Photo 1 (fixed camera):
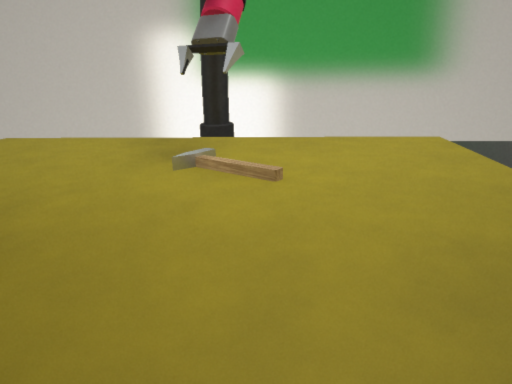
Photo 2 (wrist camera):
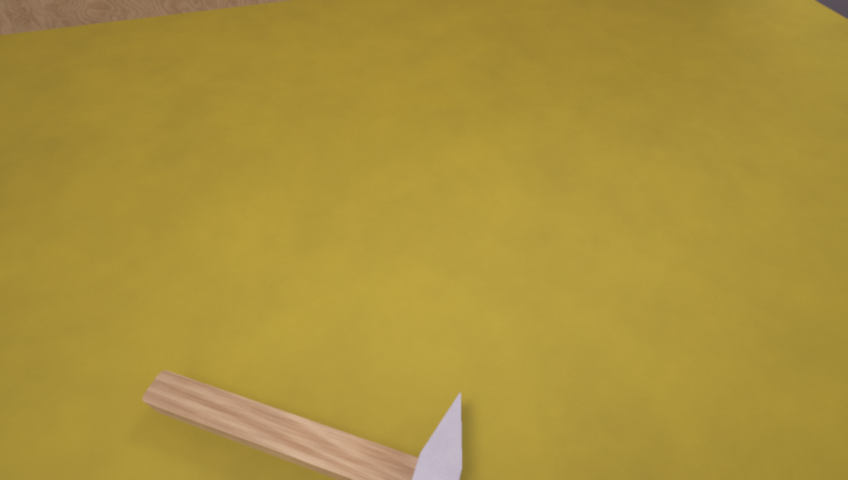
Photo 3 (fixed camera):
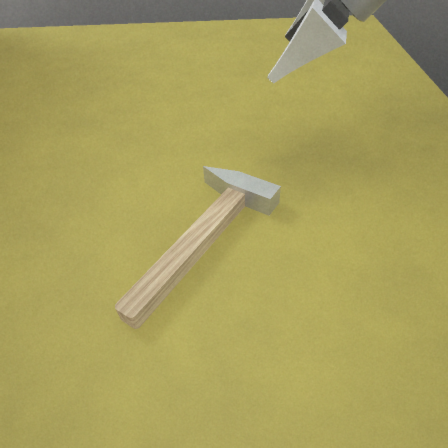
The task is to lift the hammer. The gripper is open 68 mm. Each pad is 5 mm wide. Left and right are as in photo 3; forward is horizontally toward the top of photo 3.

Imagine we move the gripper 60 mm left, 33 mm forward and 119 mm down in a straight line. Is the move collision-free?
Yes.
